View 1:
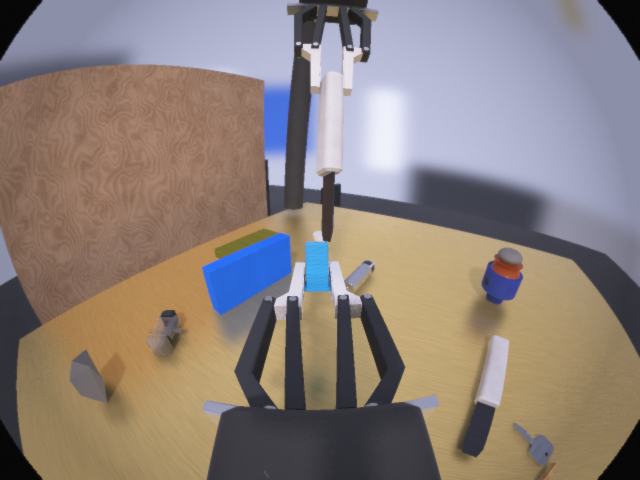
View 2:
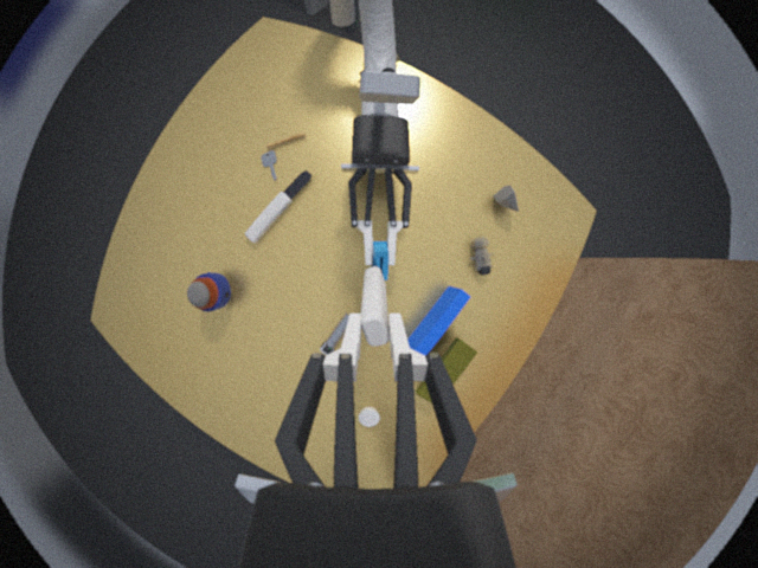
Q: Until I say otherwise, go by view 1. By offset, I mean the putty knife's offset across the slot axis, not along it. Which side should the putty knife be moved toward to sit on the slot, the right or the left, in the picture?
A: left

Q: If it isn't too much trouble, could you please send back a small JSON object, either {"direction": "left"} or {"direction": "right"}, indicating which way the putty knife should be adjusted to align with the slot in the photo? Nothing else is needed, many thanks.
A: {"direction": "left"}

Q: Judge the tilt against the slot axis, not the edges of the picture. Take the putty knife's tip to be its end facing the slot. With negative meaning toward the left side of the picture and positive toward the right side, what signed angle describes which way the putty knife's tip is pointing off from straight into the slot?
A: -3°

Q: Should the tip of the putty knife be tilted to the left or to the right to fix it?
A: The tip should be tilted to the right.

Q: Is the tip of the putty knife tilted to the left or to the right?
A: The tip is tilted to the left.

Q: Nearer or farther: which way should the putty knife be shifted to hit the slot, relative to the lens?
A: Farther

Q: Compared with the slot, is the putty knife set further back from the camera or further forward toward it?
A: Further forward

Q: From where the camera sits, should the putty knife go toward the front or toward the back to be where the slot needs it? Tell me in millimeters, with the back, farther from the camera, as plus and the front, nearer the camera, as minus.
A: +6.6 mm
